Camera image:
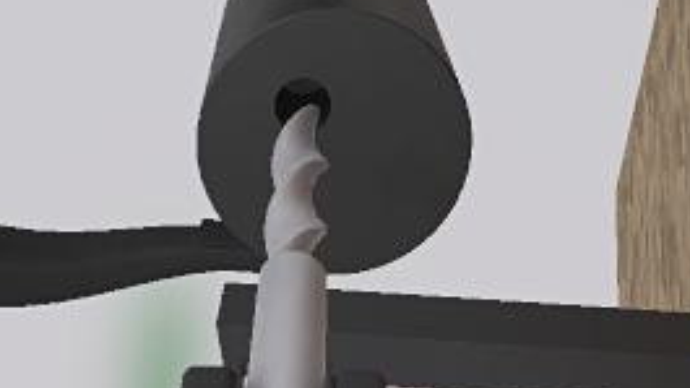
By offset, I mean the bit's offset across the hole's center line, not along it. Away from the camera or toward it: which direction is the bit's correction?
Toward the camera.

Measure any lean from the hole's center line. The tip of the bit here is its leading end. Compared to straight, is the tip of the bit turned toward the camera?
Yes
